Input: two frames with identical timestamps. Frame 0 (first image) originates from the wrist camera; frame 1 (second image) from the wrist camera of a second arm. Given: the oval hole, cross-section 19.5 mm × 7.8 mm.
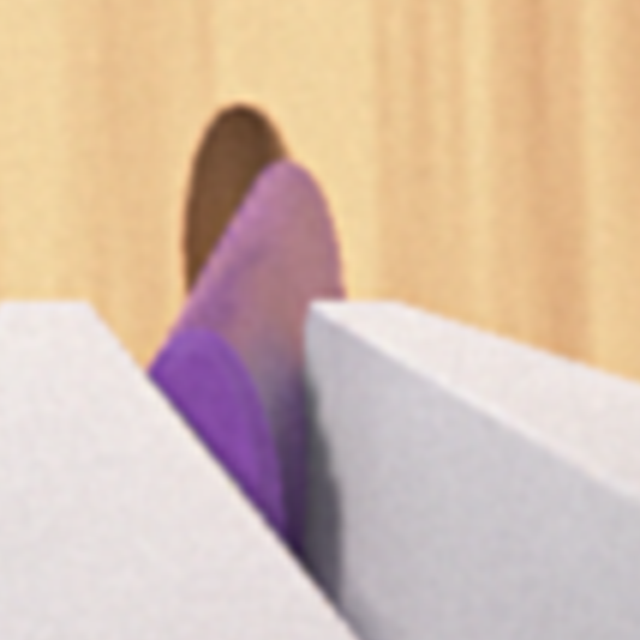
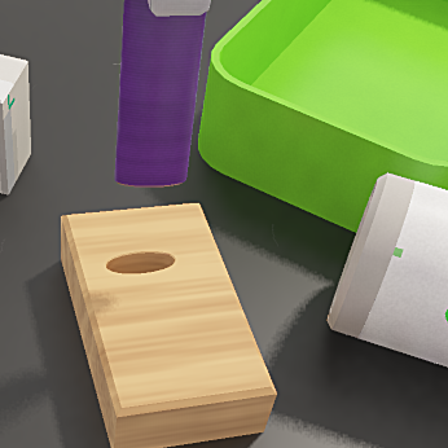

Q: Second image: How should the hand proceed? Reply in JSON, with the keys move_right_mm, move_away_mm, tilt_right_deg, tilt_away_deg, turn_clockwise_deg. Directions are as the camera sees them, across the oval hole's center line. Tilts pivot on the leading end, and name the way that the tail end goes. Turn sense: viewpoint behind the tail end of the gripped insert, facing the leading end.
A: {"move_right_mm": -0.3, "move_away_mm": -0.9, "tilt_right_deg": 1, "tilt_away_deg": -10, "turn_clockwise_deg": -3}
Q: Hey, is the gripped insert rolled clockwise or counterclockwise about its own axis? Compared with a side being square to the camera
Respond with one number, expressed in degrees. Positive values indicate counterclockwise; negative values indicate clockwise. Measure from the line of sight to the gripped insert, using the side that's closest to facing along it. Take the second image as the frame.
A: 14
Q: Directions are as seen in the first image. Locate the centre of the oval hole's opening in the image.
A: (246, 258)
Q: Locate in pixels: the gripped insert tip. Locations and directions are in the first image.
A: (285, 325)
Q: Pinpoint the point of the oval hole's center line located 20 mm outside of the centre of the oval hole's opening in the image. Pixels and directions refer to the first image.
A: (285, 315)
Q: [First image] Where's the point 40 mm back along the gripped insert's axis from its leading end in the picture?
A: (233, 468)
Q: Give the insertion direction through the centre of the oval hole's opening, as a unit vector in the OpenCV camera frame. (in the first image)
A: [0.00, -0.18, 0.98]
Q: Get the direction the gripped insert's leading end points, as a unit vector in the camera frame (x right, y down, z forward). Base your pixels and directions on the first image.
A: [0.18, -0.15, 0.97]
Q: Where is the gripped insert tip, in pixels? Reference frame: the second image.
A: (150, 182)
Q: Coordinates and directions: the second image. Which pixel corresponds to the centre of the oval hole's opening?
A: (140, 262)
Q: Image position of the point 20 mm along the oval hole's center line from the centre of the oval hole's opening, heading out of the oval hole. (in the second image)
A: (146, 203)
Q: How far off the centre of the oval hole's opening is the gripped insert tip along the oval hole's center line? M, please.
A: 0.026 m
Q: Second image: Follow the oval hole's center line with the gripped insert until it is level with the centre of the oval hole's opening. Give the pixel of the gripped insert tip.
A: (142, 260)
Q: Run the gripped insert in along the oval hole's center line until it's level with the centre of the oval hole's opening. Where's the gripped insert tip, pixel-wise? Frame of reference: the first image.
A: (234, 249)
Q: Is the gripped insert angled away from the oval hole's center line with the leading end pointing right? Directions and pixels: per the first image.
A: Yes
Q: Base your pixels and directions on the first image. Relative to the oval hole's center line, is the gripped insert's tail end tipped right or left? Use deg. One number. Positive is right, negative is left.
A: -10
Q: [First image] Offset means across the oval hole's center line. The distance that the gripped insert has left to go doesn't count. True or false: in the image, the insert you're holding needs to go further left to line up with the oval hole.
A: False
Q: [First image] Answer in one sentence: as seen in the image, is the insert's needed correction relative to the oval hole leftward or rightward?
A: Its needed correction is rightward.
